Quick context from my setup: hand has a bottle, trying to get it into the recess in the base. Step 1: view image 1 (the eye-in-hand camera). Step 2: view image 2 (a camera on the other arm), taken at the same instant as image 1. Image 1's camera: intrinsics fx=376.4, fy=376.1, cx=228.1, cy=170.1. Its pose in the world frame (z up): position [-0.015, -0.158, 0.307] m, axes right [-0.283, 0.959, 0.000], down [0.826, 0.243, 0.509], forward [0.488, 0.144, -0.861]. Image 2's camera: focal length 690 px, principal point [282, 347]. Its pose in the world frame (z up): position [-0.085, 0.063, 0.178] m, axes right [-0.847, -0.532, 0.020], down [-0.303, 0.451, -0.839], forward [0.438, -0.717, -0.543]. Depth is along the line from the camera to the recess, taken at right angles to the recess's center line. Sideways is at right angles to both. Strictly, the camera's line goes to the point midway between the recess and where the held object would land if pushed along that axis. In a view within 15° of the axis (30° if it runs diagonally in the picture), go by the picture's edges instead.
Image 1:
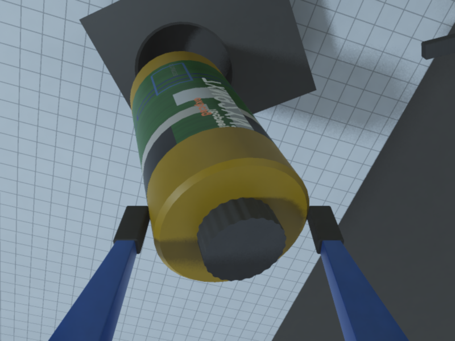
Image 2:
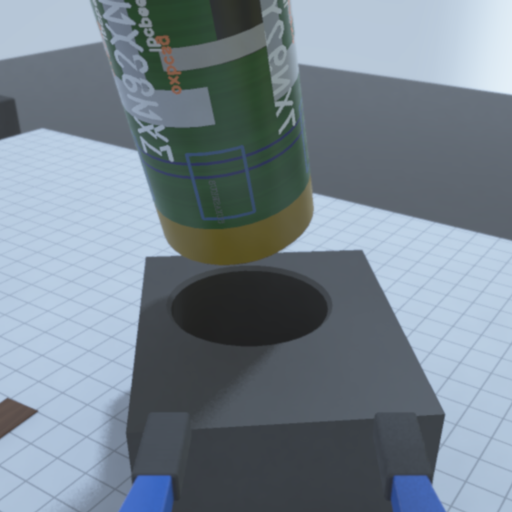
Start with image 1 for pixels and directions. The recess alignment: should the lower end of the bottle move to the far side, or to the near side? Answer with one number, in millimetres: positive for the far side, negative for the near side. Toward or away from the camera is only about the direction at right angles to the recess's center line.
-4

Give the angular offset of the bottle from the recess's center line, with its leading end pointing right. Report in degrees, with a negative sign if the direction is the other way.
-16

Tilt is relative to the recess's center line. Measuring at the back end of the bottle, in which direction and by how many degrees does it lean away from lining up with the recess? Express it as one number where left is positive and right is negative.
-16°
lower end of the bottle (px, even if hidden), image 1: [179, 98]
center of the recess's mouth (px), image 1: [185, 74]
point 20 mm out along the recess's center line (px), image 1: [182, 82]
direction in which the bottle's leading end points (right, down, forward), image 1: [-0.28, -0.55, 0.79]
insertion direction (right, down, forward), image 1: [0.00, -0.51, 0.86]
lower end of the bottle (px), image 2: [238, 218]
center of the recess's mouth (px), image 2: [249, 301]
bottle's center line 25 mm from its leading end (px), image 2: [228, 168]
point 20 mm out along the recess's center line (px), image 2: [249, 262]
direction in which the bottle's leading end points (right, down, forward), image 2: [0.13, 0.67, 0.73]
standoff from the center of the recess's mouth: 40 mm
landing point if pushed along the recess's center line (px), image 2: [240, 300]
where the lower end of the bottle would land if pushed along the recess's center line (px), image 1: [185, 80]
